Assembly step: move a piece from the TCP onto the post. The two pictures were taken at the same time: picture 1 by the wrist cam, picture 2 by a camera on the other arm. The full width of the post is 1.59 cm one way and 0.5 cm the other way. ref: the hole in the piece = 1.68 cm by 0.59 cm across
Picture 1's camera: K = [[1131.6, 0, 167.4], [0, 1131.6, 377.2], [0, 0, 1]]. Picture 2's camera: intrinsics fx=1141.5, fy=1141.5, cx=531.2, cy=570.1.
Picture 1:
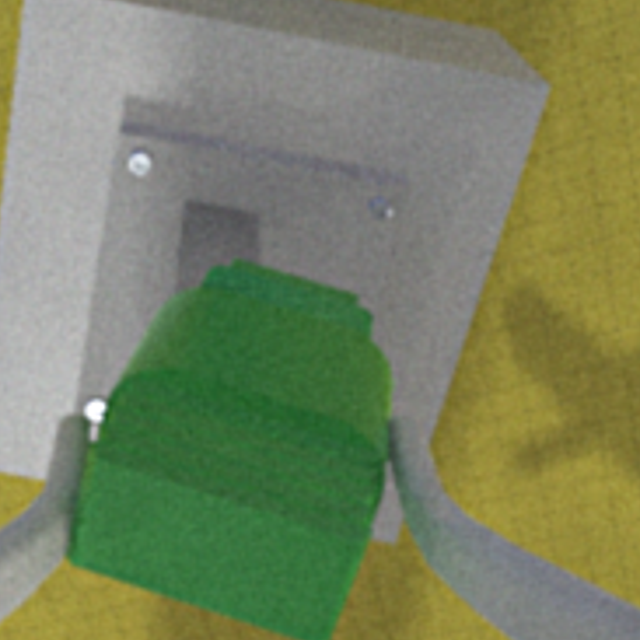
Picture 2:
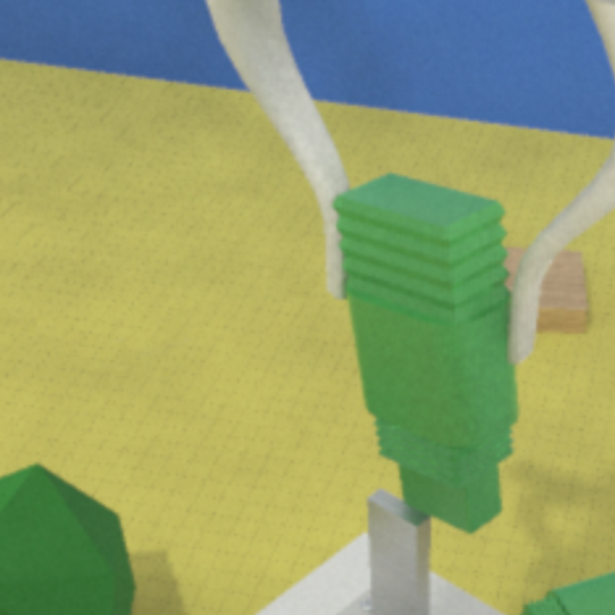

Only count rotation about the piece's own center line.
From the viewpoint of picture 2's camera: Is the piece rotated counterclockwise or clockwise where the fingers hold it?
Clockwise
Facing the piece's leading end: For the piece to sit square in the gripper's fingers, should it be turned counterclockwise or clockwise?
Clockwise
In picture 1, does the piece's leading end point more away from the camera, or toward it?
Away
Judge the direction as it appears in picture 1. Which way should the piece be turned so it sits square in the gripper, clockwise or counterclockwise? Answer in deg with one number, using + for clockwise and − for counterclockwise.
-14
